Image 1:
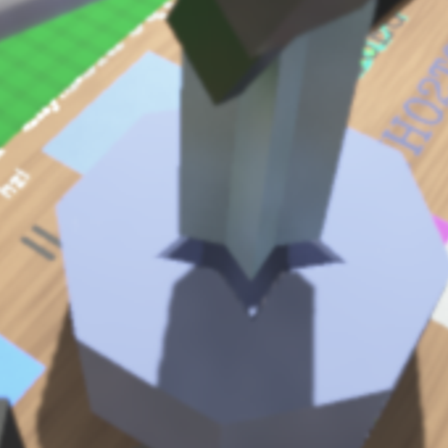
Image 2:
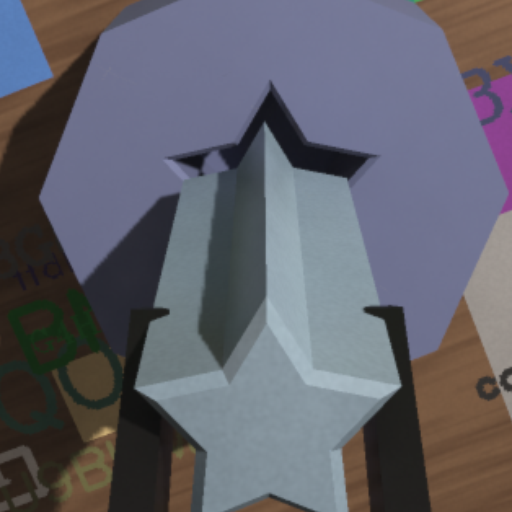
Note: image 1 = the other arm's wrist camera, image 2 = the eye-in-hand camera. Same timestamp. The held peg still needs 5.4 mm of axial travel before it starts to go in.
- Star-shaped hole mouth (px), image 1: [250, 235]
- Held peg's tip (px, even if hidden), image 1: [248, 221]
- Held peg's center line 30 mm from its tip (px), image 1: [262, 113]
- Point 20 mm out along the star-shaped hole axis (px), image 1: [258, 170]
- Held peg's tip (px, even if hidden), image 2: [265, 202]
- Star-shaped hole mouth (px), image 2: [271, 191]
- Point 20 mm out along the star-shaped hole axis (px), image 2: [272, 231]
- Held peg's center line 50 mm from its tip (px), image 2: [267, 335]
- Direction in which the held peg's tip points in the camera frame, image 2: [0.01, -0.17, 0.99]
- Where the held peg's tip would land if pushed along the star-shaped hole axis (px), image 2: [265, 192]
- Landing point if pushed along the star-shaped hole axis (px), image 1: [247, 238]
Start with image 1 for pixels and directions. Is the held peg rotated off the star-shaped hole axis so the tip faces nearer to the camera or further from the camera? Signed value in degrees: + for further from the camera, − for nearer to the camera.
0
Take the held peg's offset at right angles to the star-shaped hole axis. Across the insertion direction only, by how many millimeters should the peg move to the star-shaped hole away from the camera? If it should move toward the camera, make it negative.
+0.8 mm
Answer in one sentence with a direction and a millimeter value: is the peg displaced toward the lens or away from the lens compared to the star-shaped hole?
It is displaced 0.8 mm toward the lens.
